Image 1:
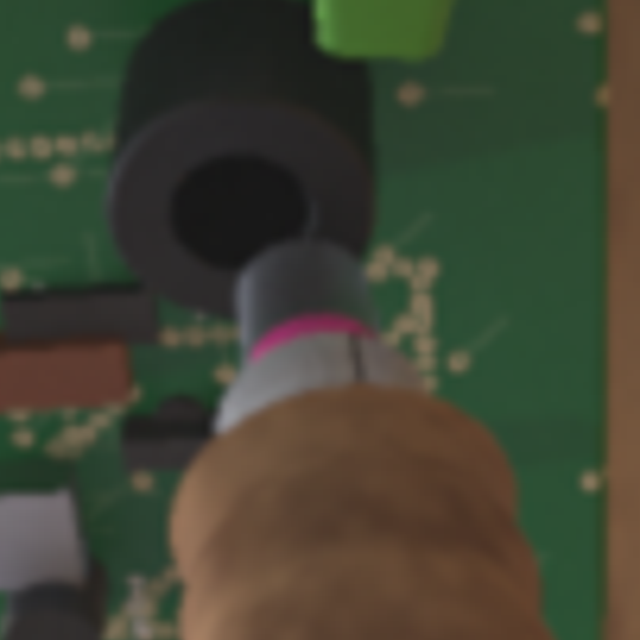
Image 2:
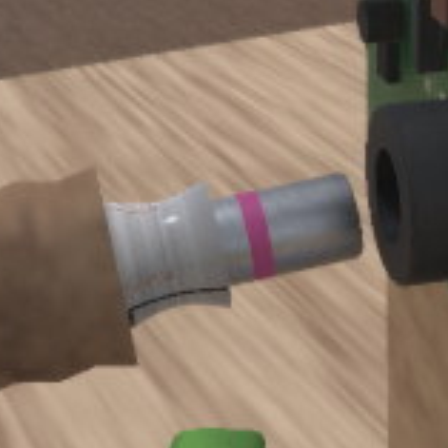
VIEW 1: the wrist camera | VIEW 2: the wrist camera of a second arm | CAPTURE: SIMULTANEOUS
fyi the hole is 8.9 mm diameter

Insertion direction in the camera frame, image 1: [-0.05, -0.67, 0.74]
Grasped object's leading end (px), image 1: (303, 293)
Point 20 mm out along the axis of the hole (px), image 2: (172, 219)
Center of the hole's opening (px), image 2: (387, 196)
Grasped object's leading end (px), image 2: (351, 214)
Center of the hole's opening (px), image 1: (240, 214)
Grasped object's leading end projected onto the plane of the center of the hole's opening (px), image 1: (303, 272)
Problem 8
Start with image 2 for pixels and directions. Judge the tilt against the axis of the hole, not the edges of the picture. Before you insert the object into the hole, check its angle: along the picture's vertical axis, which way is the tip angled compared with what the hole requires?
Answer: Up
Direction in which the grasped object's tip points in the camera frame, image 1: [-0.15, -0.66, 0.74]
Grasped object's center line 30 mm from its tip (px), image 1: (360, 605)
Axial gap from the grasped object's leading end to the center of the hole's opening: 2 mm
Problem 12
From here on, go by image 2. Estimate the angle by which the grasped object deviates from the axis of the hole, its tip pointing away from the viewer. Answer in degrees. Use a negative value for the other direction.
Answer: -2
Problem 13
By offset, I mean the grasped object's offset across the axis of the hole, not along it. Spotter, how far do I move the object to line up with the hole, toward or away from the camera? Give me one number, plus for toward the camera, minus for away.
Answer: +6 mm
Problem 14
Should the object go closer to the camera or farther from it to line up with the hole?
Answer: Closer
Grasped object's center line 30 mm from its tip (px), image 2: (44, 280)
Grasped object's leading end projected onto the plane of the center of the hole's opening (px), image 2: (374, 211)
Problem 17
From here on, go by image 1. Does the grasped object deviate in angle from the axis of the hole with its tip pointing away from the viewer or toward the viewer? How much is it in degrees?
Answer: Away, 1°
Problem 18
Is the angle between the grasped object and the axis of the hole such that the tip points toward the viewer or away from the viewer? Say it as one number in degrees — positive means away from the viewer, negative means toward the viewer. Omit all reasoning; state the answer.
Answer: 1
